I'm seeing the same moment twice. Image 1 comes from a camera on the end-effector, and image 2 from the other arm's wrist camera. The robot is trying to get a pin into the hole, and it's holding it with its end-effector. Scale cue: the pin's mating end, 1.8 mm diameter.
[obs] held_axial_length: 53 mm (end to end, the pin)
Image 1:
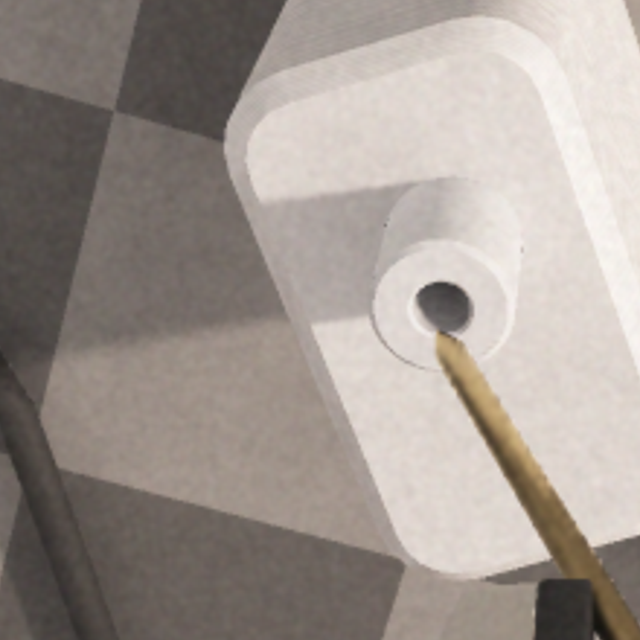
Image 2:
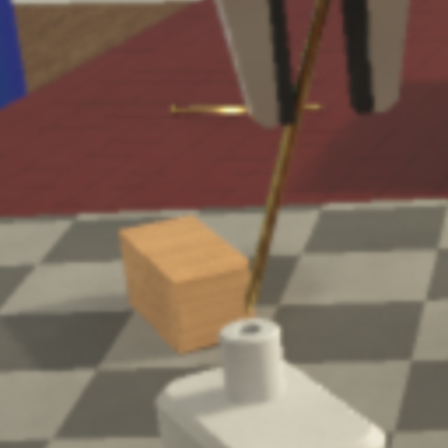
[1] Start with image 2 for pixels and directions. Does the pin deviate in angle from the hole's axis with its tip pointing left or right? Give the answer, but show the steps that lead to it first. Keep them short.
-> Tip at [247, 315]
30 mm back along its center line: [297, 108]
If it were straight, that would be at [222, 105]
The difference has a component of 74.3 px right
At about 7.51 px/mm, that's 74.3 / 7.51 = 9.9 mm
Its back end leans asin(9.9 / 30) = 19° that way, so its tip points left
=> Left

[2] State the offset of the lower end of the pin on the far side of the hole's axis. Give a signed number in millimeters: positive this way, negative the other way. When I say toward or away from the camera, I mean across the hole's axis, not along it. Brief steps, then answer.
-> Image 2: tip at [247, 315], hole at [248, 329]
Image 1: tip at [438, 332], hole at [441, 309]
Let g be the gap along the axis, d the offset away from image 2's camera, and s the offset to the right in image 2
s ≈ 0.0 mm
In image 2 it looks 2.0 mm out along the axis: 0.93 g + 0.37 d = 2.0
In image 1 it looks 1.3 mm out along the axis: 0.45 g - 0.89 d - 0.11 s = 1.3
Solving: g = 2.3 mm, d = -0.3 mm
=> -0.3

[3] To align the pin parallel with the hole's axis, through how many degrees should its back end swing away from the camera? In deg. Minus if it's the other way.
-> -2
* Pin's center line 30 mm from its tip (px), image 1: [608, 614]
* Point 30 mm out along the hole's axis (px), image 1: [384, 608]
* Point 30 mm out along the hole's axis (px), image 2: [224, 121]
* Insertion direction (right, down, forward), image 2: [0.08, 0.92, 0.38]
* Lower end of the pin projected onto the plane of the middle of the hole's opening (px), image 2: [248, 330]
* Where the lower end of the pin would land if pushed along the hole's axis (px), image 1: [441, 314]
